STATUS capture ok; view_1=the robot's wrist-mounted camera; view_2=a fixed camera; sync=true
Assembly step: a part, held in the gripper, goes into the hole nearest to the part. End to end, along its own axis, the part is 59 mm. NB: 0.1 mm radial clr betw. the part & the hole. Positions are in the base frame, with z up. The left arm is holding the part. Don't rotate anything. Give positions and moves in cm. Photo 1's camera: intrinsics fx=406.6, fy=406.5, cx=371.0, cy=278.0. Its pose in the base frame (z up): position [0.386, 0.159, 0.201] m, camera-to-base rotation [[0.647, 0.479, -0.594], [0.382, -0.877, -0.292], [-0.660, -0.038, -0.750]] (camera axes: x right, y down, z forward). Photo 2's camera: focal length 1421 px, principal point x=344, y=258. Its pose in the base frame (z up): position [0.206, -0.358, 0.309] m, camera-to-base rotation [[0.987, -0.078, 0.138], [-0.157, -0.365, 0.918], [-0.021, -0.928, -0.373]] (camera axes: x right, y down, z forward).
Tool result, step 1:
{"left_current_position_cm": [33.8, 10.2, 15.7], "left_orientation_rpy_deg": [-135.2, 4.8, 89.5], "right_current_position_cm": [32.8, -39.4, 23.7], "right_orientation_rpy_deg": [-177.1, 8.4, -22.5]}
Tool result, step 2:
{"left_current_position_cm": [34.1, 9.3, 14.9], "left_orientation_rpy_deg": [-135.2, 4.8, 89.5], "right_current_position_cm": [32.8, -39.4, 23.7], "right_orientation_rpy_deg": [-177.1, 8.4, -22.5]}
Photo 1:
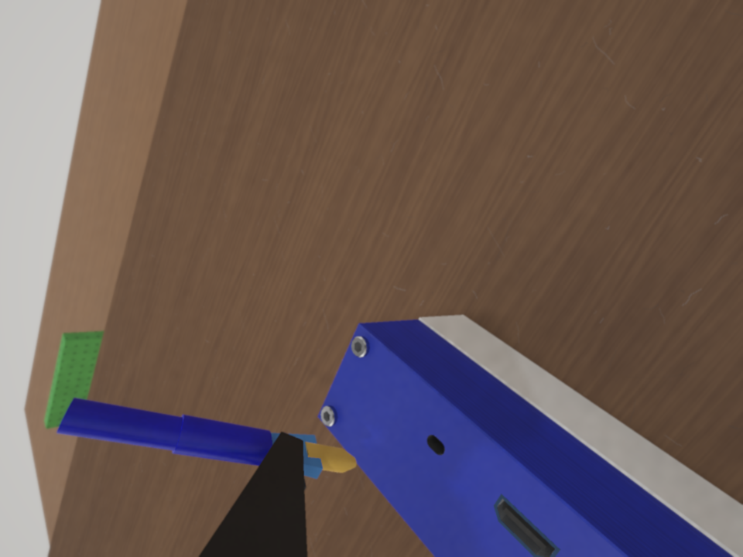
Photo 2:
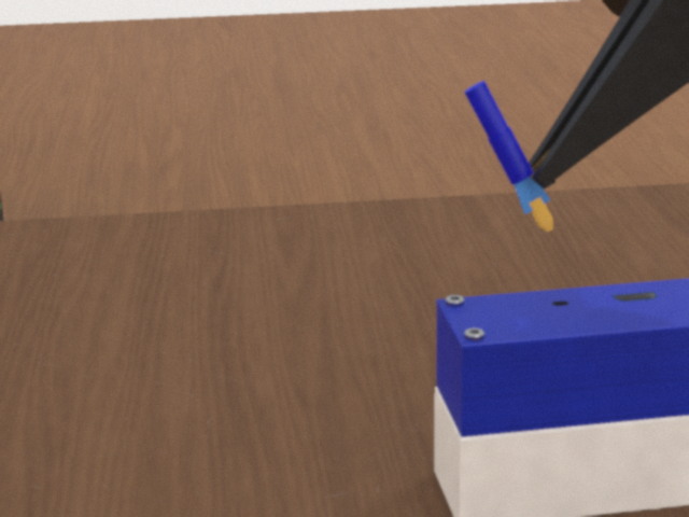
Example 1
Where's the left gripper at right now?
[34.1, 9.3, 14.9]

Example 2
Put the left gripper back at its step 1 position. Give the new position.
[33.8, 10.2, 15.7]
